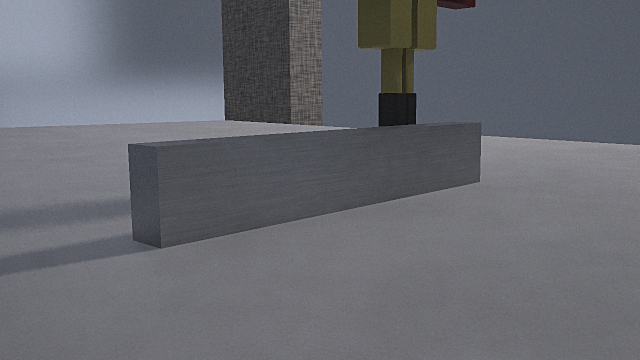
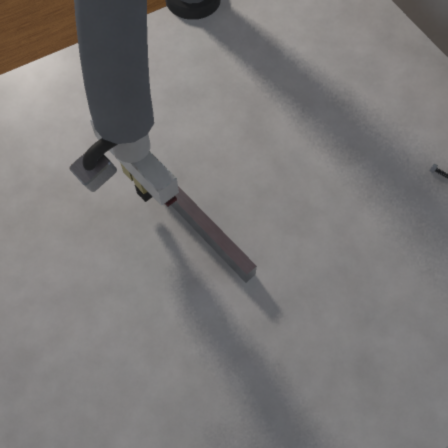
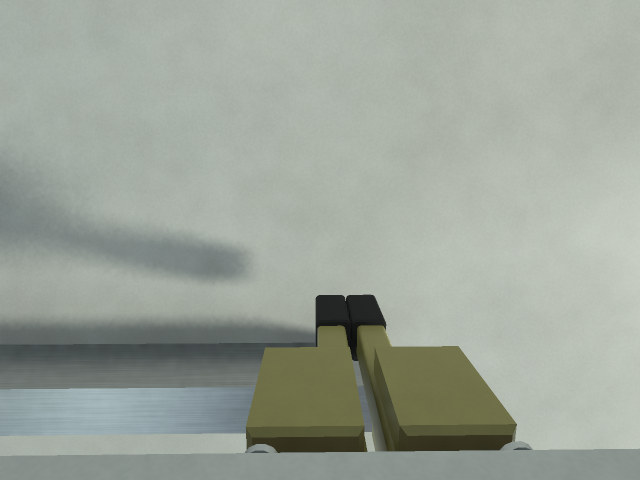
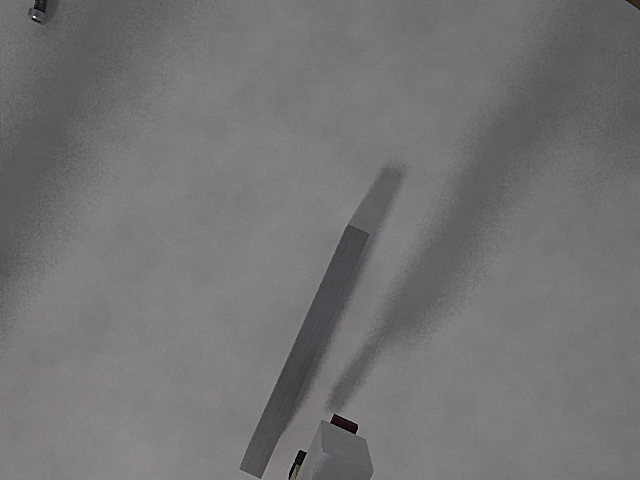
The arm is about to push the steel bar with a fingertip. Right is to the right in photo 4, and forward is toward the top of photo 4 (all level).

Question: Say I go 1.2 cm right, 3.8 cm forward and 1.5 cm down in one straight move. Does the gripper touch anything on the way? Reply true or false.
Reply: false
